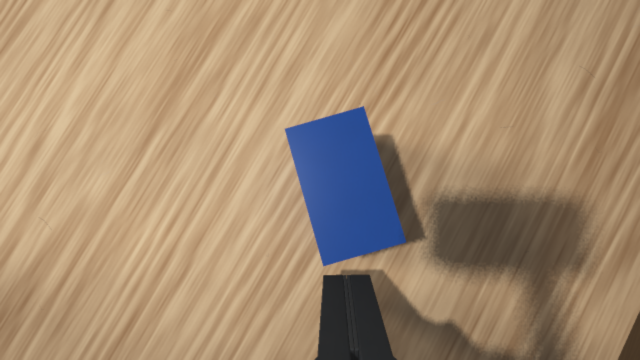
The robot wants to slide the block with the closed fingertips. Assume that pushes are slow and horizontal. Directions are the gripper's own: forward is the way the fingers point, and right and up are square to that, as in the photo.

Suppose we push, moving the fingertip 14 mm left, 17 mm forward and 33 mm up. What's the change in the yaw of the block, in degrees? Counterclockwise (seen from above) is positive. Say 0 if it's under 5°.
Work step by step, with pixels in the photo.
The push goes from (346, 288) to (317, 213).
In the photo, it goes mostly up.
The center of mass is at (340, 188).
The push's line passes left of the center of mass.
Pushing up, left of the center of mass, turns it clockwise.
Answer: -23

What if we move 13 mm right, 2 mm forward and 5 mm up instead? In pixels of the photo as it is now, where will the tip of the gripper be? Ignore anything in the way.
(371, 277)
